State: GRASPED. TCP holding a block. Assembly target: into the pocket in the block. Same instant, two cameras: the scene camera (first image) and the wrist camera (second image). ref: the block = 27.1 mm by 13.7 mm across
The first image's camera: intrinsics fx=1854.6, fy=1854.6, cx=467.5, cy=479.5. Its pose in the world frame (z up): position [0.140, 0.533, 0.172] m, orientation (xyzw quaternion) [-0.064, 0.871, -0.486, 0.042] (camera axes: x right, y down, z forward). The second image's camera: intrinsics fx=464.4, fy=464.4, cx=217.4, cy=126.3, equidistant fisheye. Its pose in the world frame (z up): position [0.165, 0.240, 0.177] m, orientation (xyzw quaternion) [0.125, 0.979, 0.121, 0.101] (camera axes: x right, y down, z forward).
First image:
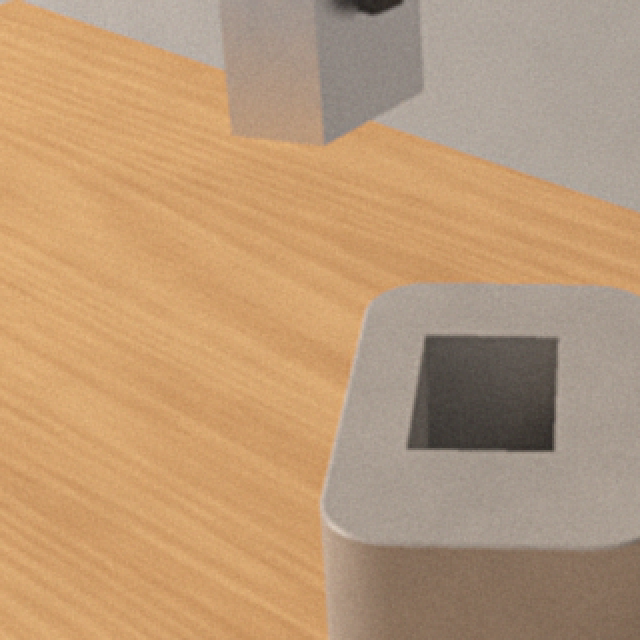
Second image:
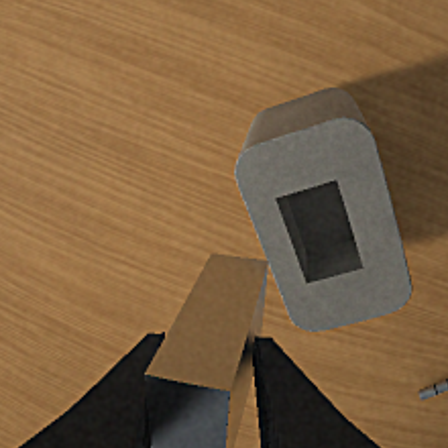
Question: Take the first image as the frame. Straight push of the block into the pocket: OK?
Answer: Not yet. Tilt the block's rear end 5 degrees towards the camera, pivoting on its tip. Roll it 23 degrees counterclockwise, as seen from its rear end. Shift the block 19.8 mm right and 8.9 mm towards the camera. Then guide it straight in.
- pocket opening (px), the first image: (486, 390)
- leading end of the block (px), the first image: (330, 112)
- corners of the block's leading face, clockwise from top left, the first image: (231, 135), (336, 82), (424, 91), (324, 146)
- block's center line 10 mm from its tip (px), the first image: (325, 37)
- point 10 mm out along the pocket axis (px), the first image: (485, 325)
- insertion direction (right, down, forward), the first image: [0.01, 0.85, 0.52]
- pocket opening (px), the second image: (321, 234)
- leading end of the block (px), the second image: (236, 304)
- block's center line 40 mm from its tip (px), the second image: (193, 420)
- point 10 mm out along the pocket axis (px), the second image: (322, 251)
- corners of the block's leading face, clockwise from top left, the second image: (211, 253), (268, 260), (259, 349), (208, 341)
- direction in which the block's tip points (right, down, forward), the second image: [0.22, -0.20, 0.95]
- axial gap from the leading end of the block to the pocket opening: 37.4 mm
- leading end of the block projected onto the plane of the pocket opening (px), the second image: (252, 233)
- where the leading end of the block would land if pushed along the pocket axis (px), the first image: (344, 363)

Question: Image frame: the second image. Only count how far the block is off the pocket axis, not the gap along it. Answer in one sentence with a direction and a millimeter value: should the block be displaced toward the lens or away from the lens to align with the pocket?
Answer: It should be displaced 1.1 mm toward the lens.

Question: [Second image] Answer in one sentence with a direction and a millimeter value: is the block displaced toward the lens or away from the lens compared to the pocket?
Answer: It is displaced 1.1 mm away from the lens.
